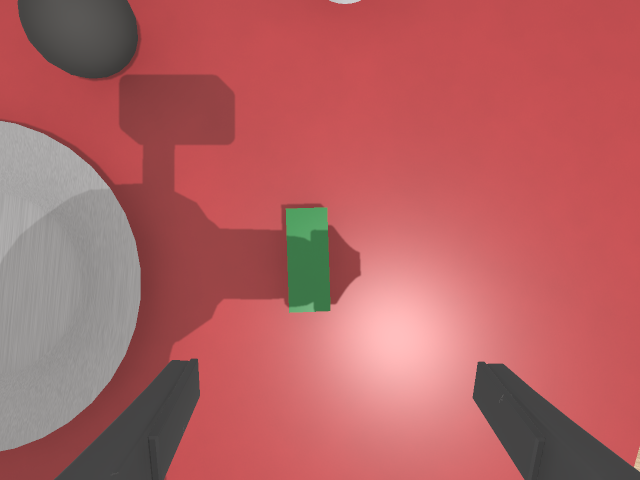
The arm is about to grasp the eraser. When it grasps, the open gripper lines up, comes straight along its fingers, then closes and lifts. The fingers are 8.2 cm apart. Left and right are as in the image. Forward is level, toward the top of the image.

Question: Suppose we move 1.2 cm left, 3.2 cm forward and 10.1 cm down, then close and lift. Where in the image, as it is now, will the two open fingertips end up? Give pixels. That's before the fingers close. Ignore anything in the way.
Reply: [228, 258] and [375, 260]

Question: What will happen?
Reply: It's held firmly, and lifts cleanly.

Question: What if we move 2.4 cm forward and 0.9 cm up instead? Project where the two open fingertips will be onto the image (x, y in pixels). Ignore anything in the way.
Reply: [190, 300] and [487, 305]

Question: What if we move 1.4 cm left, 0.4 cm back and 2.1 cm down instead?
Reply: [175, 367] and [408, 369]

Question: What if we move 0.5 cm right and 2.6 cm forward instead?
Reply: [216, 289] and [489, 293]

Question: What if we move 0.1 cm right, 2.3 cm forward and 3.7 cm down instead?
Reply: [229, 286] and [436, 289]

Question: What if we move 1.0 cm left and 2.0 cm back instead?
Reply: [165, 445] and [442, 446]

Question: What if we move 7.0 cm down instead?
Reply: [240, 326] and [411, 328]

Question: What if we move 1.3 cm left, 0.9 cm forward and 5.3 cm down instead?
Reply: [203, 314] and [392, 317]
